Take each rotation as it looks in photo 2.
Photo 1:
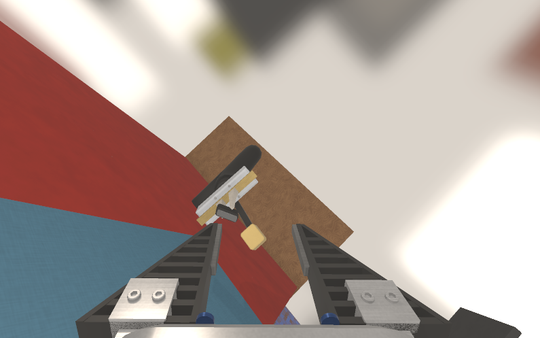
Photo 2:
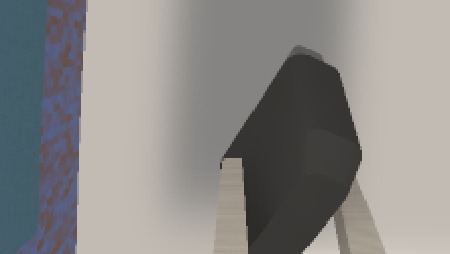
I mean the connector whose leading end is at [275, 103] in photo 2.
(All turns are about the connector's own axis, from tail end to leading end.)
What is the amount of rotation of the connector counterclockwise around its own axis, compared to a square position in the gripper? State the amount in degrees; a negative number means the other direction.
-26.7
